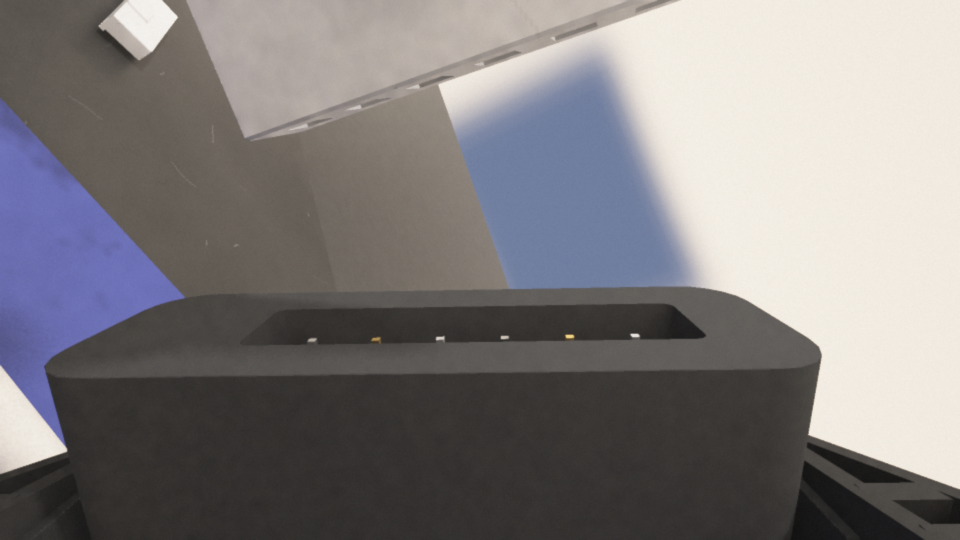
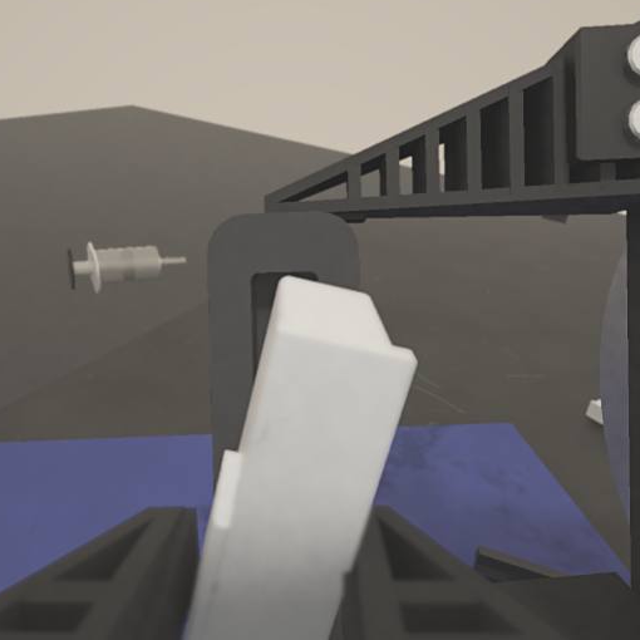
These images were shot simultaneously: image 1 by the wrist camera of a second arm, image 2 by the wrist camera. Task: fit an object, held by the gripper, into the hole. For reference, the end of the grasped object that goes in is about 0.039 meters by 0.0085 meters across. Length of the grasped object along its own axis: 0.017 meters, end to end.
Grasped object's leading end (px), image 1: x=463, y=70
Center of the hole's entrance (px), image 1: x=472, y=322
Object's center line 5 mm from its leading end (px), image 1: x=444, y=3
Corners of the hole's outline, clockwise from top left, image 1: x=234, y=345, x=279, y=309, x=670, y=303, x=710, y=338
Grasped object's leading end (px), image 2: x=278, y=469
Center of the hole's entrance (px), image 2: x=287, y=419
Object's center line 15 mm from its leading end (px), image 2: x=275, y=580
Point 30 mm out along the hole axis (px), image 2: x=268, y=499
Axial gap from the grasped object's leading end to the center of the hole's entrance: 22 mm
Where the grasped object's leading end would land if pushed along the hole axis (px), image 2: x=289, y=420
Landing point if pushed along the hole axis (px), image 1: x=470, y=323
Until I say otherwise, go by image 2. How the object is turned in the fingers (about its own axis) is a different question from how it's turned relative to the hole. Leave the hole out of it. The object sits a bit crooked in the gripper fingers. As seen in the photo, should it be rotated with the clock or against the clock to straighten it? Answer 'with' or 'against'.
against
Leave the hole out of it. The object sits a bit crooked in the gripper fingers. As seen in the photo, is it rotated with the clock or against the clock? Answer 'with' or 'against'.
with
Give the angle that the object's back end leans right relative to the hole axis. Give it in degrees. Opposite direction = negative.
3
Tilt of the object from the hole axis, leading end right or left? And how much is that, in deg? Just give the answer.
Left, 3°
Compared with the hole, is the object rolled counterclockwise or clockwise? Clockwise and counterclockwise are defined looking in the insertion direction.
Clockwise
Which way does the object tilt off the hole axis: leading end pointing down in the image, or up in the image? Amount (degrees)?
Up, 15°
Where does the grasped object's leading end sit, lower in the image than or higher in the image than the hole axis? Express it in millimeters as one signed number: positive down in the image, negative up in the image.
0
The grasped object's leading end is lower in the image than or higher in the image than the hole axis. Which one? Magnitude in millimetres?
0 mm
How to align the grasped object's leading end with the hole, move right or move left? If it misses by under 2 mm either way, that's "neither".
neither
